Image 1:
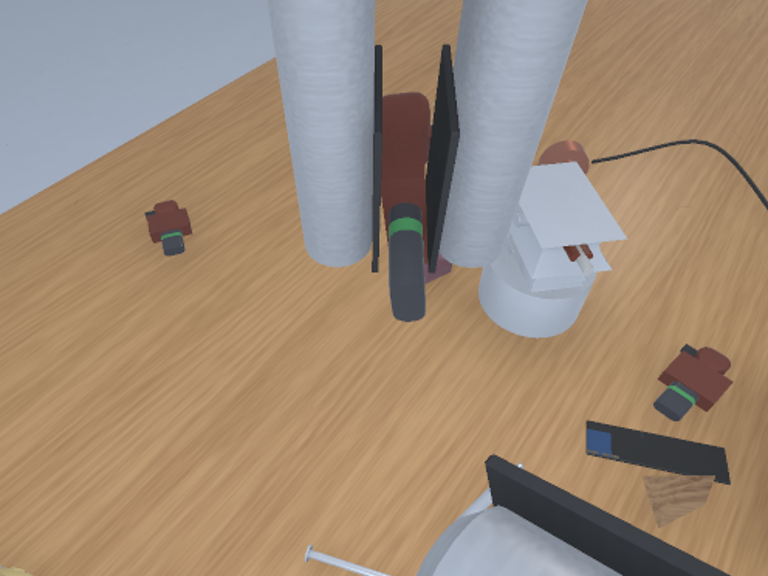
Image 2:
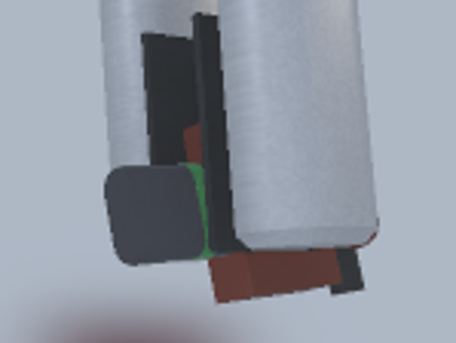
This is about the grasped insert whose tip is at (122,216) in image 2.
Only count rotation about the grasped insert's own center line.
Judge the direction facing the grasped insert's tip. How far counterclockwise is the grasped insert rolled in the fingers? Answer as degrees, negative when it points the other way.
+6.8

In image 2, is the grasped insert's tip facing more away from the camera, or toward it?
Toward

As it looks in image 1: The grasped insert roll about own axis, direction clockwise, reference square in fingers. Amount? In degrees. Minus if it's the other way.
-6.8

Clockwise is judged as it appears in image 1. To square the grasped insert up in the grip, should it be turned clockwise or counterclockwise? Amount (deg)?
Clockwise, 6.8°
